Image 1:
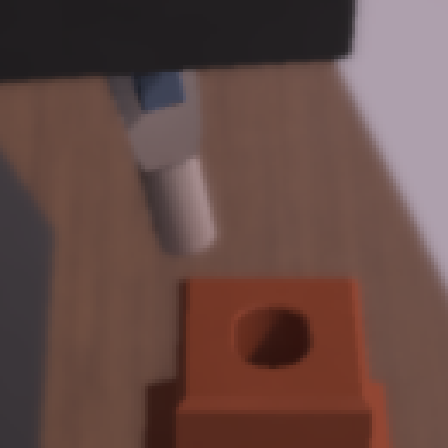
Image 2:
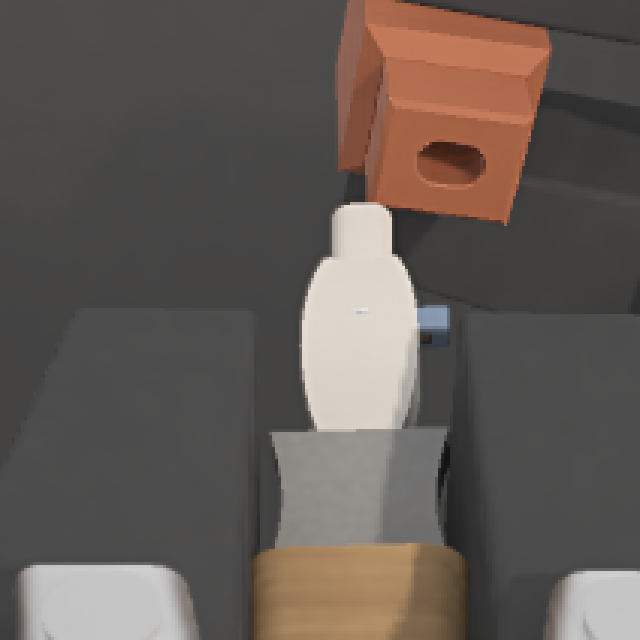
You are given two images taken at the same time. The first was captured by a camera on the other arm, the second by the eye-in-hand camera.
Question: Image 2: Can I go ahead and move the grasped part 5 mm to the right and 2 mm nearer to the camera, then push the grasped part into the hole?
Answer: No. Tilt the grasped part's tail end 2° to the right and 11° nearer to the camera, pivoting on its leading end. Turn it 13° clockwise, as seen from its tail end. Then make that move, and slide it straight in.

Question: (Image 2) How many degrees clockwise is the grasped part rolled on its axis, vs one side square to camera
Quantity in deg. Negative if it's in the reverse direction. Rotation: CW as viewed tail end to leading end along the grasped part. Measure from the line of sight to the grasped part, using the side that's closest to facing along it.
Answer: -4

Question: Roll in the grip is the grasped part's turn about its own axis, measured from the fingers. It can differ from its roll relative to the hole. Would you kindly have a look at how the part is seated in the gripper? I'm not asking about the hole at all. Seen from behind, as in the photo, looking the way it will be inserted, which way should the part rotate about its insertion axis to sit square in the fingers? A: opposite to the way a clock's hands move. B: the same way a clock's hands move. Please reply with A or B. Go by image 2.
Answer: B

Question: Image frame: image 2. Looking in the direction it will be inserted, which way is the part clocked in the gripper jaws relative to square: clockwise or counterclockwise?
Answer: Counterclockwise

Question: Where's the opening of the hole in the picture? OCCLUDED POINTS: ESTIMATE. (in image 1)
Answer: (271, 334)

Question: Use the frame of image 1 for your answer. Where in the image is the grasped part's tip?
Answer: (184, 233)

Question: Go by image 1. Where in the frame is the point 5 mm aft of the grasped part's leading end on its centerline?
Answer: (159, 129)

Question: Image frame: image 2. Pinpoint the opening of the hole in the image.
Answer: (449, 165)

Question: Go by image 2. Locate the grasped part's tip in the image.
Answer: (362, 218)

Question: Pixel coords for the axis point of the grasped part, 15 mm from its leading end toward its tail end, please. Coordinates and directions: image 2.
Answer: (360, 405)

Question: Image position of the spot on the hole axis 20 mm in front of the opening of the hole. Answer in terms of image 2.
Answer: (475, 360)

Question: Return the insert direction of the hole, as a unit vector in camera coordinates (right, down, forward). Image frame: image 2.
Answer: [0.01, -0.53, 0.85]

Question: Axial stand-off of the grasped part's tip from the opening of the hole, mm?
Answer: 2 mm

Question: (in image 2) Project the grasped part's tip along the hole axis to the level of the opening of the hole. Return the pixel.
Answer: (361, 204)

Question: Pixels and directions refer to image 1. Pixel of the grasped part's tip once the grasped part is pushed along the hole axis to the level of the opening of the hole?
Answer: (184, 266)

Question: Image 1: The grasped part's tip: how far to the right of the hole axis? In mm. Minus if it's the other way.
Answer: -4

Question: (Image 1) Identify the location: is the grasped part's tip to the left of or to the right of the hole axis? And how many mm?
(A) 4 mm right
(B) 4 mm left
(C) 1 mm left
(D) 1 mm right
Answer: B
